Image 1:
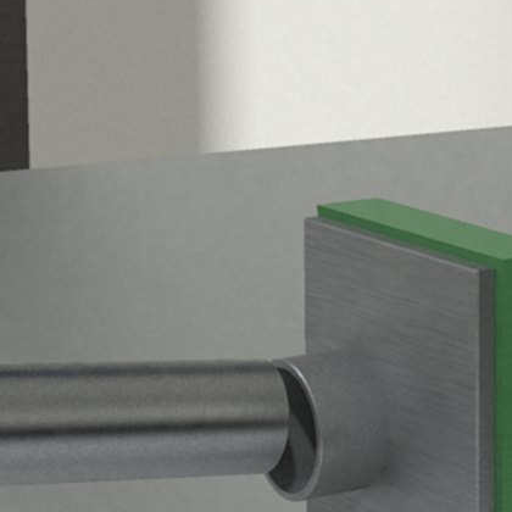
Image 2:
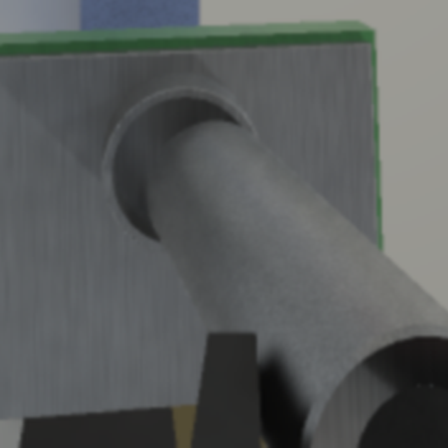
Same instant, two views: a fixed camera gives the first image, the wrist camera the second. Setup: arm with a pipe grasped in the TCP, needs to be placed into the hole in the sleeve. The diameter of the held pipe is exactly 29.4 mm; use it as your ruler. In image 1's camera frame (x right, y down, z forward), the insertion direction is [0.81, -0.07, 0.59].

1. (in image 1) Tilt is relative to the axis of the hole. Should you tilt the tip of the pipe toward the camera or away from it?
toward

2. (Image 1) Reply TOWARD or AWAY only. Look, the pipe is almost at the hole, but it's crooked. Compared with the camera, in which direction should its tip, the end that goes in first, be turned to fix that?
TOWARD

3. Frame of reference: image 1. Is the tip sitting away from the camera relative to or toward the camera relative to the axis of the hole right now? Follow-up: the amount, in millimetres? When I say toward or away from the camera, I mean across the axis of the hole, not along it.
3.6 mm toward

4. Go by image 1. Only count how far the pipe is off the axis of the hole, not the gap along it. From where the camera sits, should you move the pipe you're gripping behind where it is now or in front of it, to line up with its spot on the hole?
Behind
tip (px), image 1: (259, 415)
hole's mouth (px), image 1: (284, 430)
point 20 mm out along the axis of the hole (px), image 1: (215, 442)
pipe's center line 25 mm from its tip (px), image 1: (172, 418)
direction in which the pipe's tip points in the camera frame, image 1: [0.80, 0.05, 0.60]
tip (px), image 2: (212, 189)
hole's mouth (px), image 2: (184, 170)
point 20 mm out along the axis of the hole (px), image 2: (190, 197)
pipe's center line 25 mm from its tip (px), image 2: (240, 226)
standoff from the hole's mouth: 8.3 mm
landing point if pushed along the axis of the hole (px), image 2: (208, 178)
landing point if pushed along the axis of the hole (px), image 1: (288, 411)
